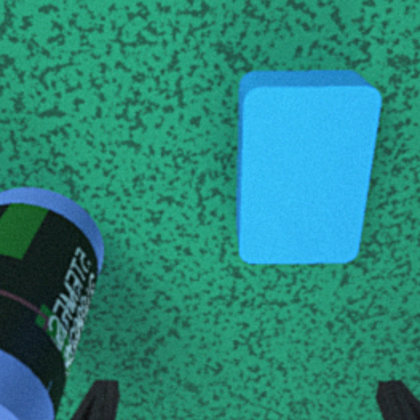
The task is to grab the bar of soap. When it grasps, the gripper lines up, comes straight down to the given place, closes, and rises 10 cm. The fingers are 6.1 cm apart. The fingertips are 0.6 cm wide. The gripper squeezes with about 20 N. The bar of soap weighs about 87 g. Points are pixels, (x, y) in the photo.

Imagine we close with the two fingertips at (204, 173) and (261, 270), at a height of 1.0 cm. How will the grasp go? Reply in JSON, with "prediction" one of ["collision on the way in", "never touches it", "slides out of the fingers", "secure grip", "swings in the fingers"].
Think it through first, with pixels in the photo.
Way in: clear.
The fingers overlap it by 1.4 cm from their tips.
They meet a corner or a slope.
That's too steep for friction to hold.
Answer: {"prediction": "slides out of the fingers"}
